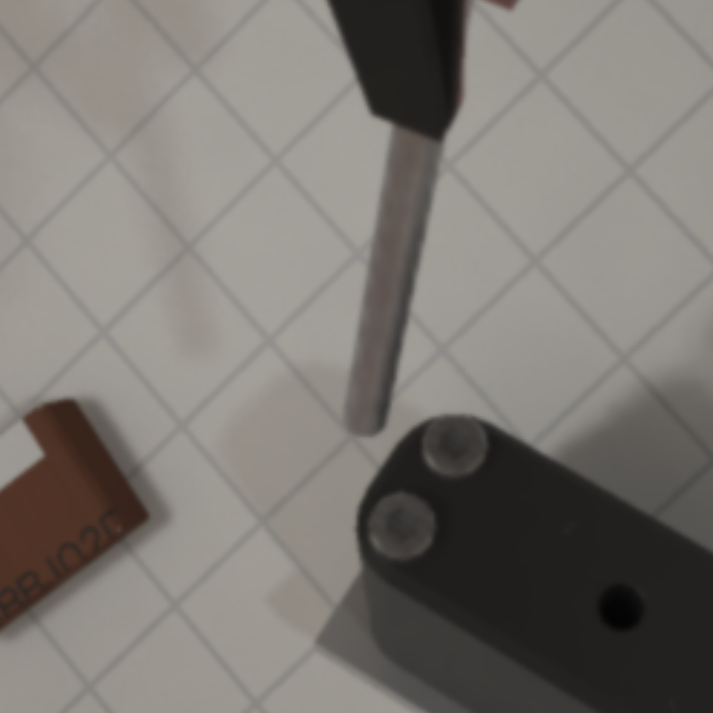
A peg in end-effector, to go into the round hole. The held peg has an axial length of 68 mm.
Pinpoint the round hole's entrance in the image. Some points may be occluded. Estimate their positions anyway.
(621, 605)

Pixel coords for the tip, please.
(364, 420)

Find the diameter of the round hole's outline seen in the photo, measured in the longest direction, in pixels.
46

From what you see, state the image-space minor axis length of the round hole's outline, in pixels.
44

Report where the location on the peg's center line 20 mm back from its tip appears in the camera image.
(389, 287)

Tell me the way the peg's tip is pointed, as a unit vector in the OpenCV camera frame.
[-0.20, 0.67, 0.71]

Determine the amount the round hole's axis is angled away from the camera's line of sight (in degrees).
15

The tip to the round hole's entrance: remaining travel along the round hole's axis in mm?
13.1 mm

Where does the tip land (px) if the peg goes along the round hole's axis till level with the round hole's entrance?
(369, 467)

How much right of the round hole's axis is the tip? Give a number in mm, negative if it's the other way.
-25.8

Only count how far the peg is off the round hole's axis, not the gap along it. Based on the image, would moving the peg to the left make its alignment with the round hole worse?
Yes

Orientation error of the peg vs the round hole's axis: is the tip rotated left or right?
Left

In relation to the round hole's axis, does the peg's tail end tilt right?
Yes

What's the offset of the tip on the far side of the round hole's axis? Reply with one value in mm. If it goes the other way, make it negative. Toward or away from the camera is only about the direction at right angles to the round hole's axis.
+10.9

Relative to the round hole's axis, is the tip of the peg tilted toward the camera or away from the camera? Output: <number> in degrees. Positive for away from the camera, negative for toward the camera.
-14
